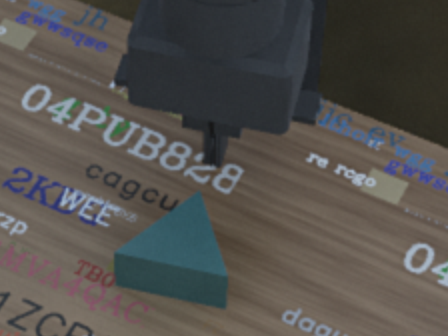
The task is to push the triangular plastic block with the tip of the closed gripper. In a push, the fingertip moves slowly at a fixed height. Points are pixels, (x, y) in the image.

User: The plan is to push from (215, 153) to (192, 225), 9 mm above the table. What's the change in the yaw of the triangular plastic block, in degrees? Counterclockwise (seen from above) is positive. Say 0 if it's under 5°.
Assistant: 0
